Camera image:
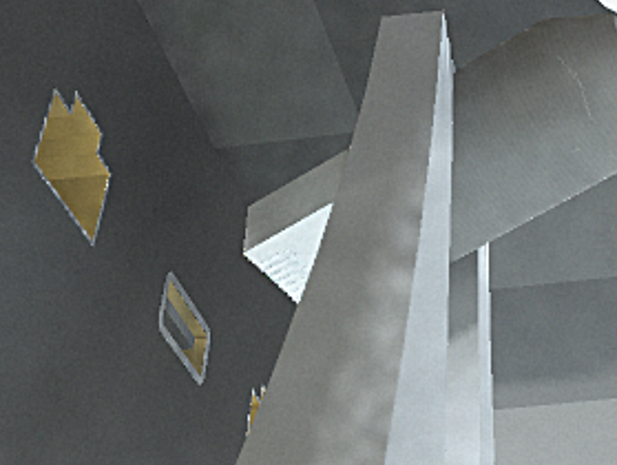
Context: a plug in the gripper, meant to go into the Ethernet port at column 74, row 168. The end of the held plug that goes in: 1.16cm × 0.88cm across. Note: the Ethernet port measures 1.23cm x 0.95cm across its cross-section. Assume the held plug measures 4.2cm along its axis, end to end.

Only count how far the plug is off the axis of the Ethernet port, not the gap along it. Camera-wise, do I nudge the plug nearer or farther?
nearer
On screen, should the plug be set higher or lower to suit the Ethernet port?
higher
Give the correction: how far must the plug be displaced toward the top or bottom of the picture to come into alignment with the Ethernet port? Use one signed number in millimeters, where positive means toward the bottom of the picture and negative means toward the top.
-11 mm
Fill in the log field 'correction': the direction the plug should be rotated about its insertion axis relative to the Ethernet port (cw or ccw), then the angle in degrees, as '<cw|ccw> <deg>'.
ccw 12
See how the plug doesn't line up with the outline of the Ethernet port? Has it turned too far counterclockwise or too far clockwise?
clockwise
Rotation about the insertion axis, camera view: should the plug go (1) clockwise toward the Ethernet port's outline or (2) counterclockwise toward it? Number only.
2
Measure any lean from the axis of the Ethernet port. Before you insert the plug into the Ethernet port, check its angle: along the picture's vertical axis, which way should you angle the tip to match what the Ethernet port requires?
Up
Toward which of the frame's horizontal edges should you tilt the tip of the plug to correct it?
Toward the top edge
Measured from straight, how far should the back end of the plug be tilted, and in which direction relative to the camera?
12°, away from the camera
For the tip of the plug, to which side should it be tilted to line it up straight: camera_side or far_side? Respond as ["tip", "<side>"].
["tip", "camera_side"]
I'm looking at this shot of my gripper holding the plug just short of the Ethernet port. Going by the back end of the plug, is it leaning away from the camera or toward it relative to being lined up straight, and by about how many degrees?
Toward the camera, 12°
